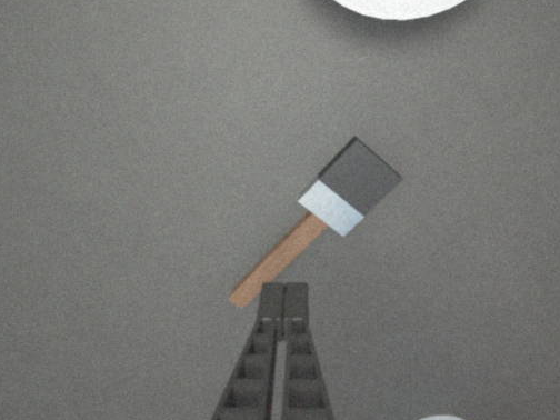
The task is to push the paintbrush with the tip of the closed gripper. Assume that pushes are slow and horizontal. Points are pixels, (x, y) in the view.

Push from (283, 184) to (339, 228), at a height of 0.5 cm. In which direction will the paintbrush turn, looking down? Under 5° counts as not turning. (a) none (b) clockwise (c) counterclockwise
b
